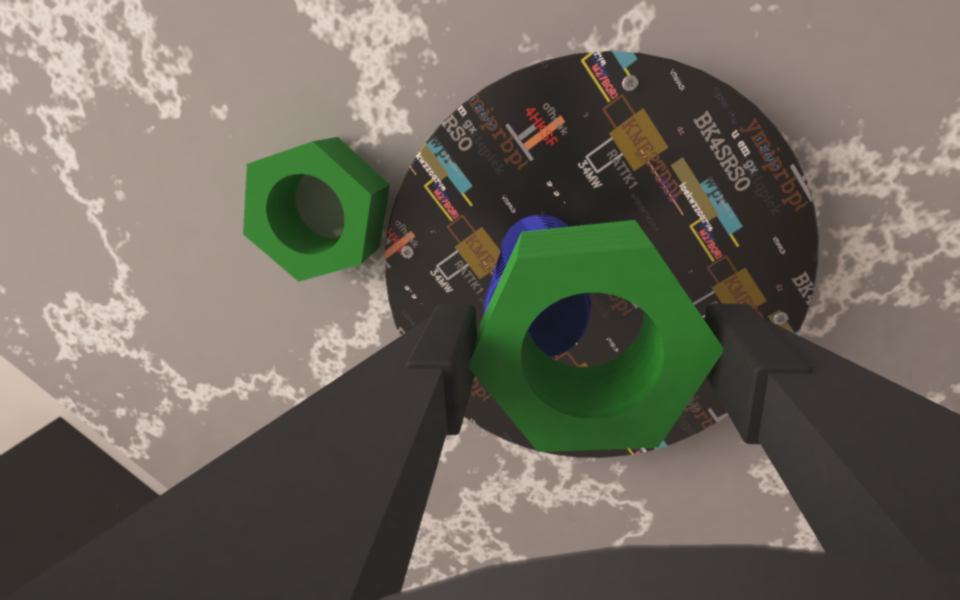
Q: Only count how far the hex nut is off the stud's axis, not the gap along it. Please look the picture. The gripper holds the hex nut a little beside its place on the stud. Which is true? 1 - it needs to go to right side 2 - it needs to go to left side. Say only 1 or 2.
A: 2
